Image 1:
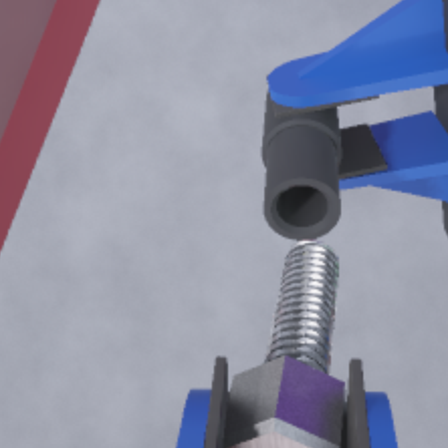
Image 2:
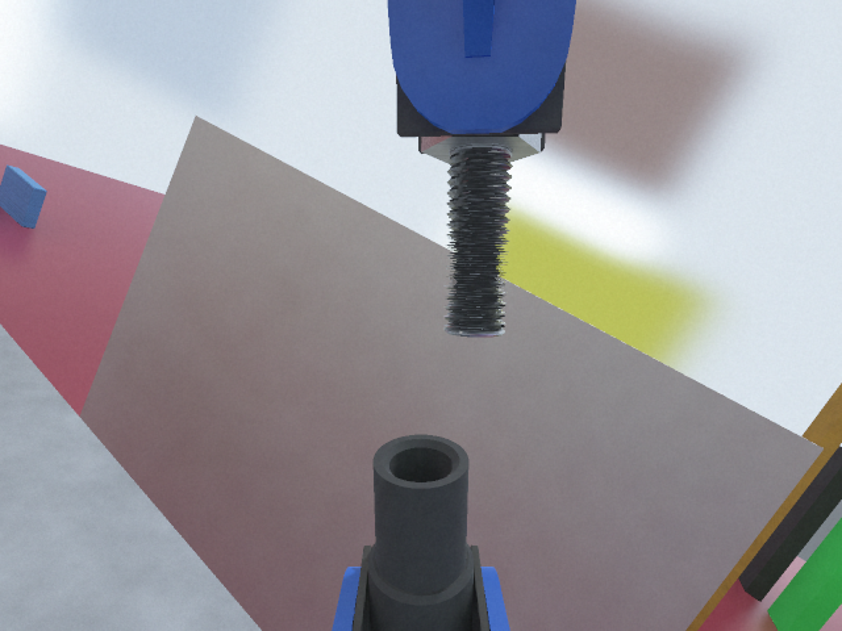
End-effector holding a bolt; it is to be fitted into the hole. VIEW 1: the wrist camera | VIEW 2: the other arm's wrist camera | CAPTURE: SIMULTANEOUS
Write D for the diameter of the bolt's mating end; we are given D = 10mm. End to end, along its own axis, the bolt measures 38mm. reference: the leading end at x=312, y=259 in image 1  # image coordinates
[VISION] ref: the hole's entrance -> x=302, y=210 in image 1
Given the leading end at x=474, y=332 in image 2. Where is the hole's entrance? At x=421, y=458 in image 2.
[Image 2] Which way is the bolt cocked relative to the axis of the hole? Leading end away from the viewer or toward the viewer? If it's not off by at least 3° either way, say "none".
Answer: Toward
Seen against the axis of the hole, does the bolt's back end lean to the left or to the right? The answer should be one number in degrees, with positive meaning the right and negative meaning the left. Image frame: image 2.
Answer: +1
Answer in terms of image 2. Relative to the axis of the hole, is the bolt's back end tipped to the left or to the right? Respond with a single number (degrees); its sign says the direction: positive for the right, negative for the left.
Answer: +1
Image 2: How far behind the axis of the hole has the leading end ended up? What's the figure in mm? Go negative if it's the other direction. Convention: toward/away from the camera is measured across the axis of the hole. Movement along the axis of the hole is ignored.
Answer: -2.4
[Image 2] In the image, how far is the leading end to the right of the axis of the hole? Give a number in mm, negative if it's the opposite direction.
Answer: +8.6
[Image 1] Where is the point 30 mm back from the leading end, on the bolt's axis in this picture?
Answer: x=289, y=416
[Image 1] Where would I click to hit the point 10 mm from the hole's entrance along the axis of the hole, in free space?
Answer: x=302, y=242
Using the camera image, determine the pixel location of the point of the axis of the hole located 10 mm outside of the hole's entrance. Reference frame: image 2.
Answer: x=421, y=407
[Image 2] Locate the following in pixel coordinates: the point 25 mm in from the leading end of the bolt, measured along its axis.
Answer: x=479, y=170
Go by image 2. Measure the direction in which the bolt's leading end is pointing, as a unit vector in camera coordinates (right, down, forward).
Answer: [-0.02, 0.99, 0.11]
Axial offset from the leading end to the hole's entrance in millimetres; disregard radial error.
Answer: 24.3 mm
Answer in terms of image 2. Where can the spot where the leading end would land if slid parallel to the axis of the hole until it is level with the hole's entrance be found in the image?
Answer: x=470, y=468
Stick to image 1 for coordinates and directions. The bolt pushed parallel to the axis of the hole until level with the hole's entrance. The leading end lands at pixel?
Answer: x=310, y=177
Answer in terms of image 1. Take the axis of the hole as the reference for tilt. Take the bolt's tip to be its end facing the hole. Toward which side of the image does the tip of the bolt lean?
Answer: Right
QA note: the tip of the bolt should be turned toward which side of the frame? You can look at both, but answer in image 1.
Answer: Left
